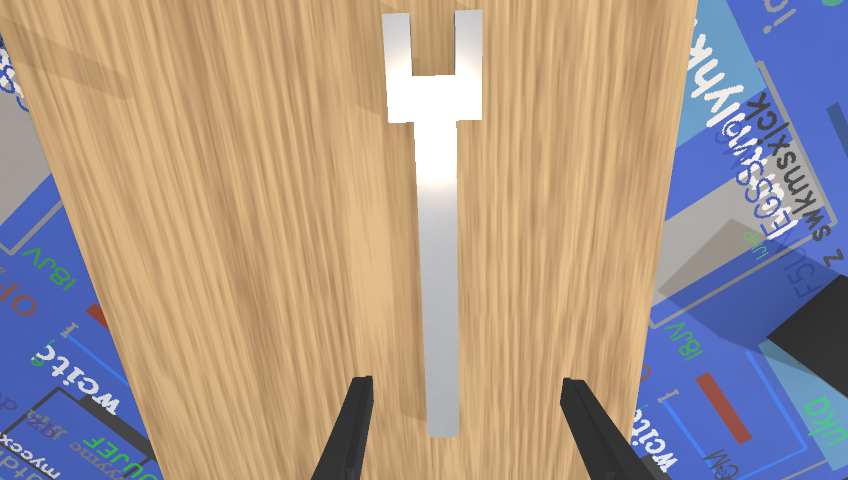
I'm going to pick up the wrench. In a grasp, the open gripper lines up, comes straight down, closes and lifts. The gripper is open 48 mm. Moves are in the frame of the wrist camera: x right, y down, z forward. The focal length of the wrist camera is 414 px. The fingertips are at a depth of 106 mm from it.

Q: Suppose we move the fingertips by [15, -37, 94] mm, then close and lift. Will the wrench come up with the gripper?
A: No

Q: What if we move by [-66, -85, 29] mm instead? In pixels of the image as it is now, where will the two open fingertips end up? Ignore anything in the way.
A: [180, 95] and [327, 95]

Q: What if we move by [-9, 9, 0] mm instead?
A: [338, 422] and [525, 425]

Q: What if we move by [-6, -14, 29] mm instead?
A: [365, 314] and [511, 316]

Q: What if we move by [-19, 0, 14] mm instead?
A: [314, 370] and [479, 372]

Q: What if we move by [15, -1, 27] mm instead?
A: [430, 355] and [580, 357]

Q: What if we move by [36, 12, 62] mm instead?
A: [480, 362] and [599, 363]

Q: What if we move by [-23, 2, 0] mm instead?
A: [282, 395] and [469, 397]

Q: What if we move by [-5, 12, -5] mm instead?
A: [352, 445] and [548, 447]
